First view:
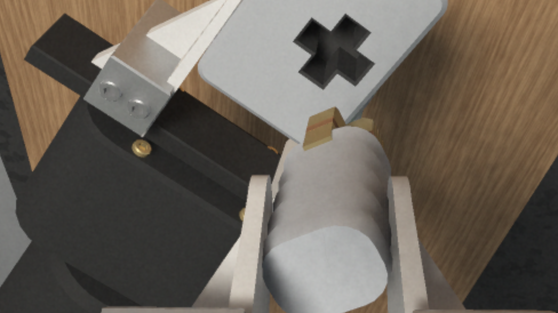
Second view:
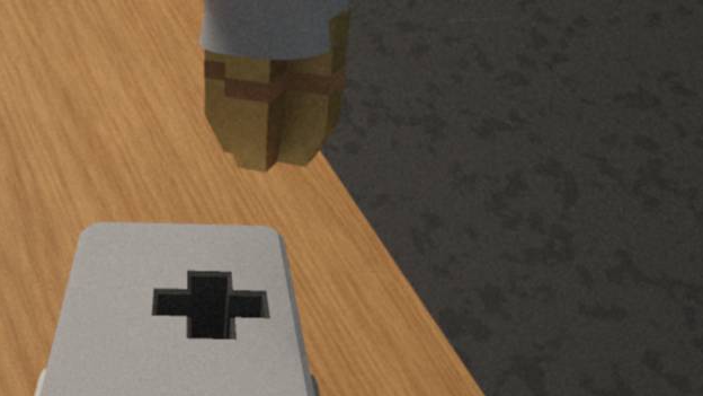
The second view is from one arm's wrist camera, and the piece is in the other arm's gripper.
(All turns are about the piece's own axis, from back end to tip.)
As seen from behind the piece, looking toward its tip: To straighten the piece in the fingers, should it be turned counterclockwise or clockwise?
clockwise
